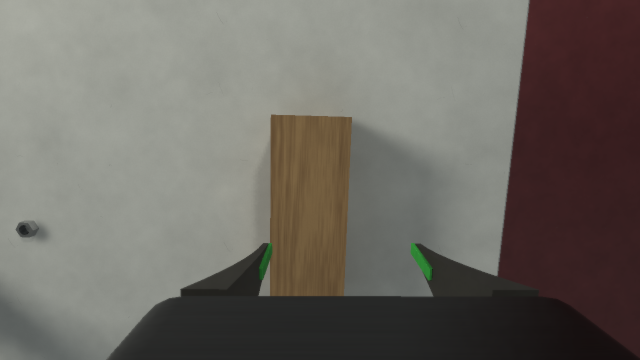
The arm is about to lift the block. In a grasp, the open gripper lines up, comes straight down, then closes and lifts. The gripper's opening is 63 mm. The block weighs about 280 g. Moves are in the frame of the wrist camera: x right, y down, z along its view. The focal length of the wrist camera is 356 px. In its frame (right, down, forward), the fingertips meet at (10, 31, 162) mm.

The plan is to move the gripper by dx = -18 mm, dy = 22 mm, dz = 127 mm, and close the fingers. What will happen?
It's held firmly, and lifts cleanly.

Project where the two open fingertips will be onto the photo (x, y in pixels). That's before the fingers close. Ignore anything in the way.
(270, 245) and (348, 245)

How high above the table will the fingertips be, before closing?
18 mm
